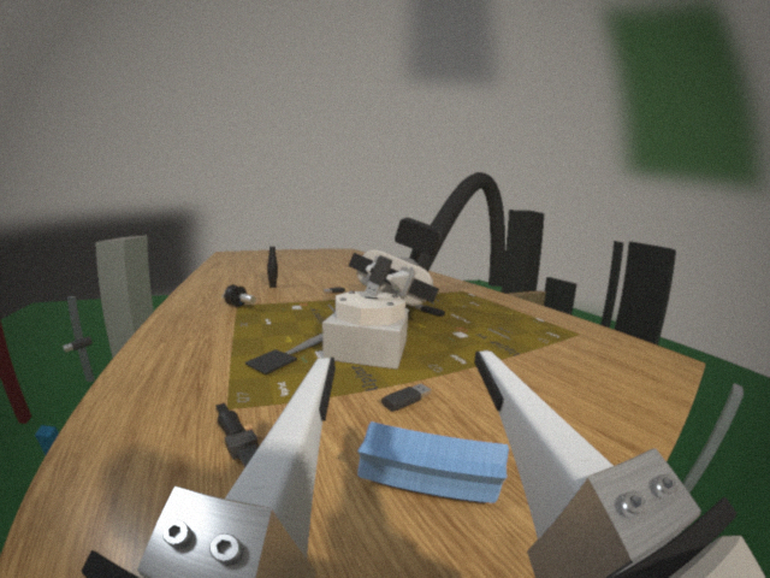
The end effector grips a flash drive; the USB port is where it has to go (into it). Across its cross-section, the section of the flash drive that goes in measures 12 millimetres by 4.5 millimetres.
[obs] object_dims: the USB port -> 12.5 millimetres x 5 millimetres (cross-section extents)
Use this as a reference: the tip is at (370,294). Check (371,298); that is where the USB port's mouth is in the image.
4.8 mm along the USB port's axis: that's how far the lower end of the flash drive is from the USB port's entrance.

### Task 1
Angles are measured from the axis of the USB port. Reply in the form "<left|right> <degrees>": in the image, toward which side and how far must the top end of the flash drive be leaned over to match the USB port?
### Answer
left 20
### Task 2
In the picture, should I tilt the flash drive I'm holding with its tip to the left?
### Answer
No
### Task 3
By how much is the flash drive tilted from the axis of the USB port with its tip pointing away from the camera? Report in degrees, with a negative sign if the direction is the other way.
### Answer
-7
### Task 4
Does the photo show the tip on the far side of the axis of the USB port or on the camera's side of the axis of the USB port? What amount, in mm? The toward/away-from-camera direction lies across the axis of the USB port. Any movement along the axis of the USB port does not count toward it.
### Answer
Hard to tell from this view: probably between 20 mm to the camera's side and 0 mm. I'd look again from closer, or from another side.
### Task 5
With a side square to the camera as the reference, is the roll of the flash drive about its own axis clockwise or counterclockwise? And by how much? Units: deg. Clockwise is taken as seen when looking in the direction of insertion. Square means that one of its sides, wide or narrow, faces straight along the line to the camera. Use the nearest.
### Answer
Can't tell exactly from this view: probably between 42° clockwise and 3° counterclockwise. A closer look or another angle would help.
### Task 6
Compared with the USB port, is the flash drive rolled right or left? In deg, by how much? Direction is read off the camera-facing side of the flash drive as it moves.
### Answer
Can't tell exactly from this view: somewhere between 31° left and 15° right. A closer look or another angle would help.
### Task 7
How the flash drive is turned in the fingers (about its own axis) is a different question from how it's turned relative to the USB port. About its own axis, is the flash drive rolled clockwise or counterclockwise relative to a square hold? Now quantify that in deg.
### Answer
Can't tell exactly from this view: probably between 41° clockwise and 4° counterclockwise. I'd look again from closer, or from another side.
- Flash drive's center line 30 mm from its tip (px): (382,266)
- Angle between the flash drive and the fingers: 90°
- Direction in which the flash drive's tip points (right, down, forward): [-0.39, 0.92, 0.07]
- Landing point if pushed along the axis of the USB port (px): (370,299)
